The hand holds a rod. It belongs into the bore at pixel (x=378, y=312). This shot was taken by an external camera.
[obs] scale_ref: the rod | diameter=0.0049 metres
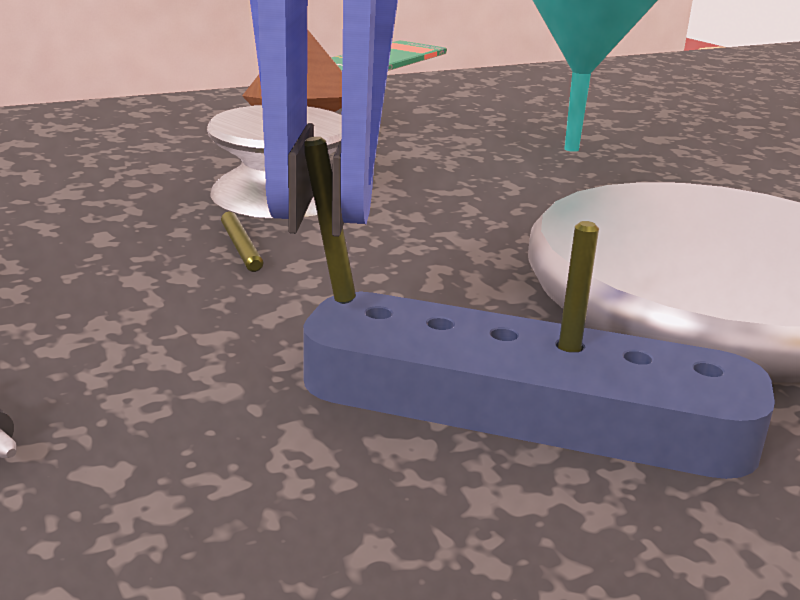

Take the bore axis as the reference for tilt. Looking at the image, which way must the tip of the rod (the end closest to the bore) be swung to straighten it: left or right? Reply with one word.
left
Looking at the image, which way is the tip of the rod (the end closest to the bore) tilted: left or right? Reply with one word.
right
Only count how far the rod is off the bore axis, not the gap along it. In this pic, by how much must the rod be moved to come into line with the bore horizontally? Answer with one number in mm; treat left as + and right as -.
-7.4 mm
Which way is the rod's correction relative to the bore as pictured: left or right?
Right
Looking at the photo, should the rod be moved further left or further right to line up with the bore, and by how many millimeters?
Further right, 7.4 mm
